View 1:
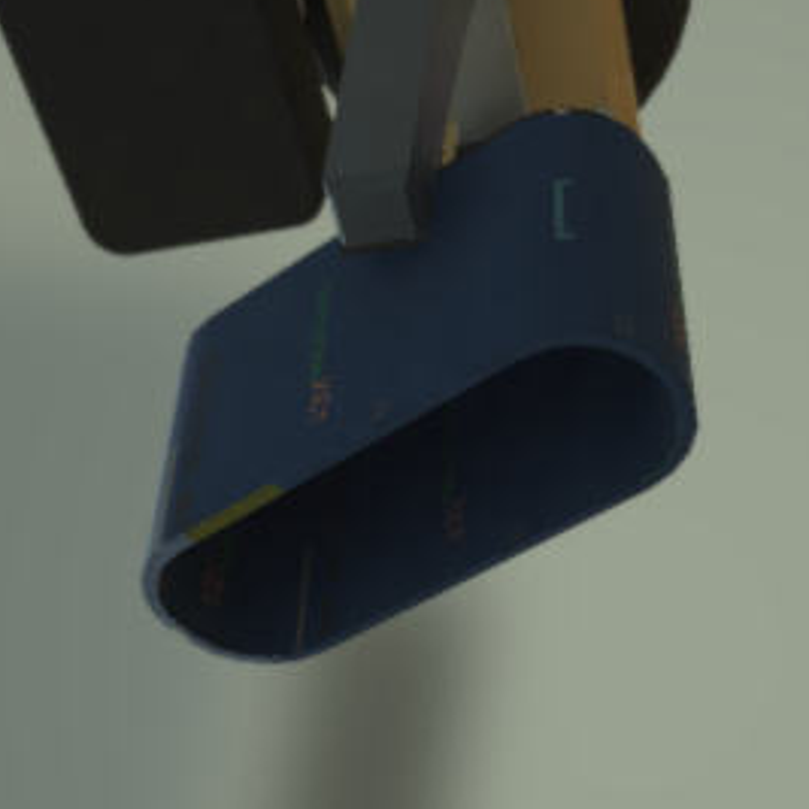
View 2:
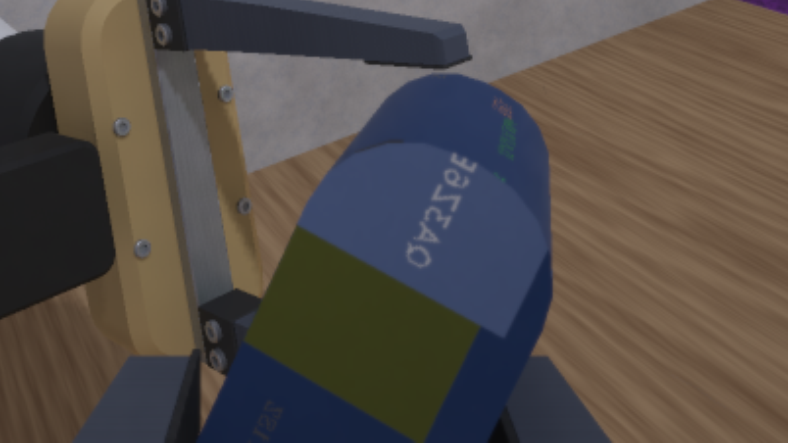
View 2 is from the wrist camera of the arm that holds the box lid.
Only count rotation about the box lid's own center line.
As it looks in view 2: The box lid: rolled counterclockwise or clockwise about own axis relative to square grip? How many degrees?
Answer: clockwise, 25°
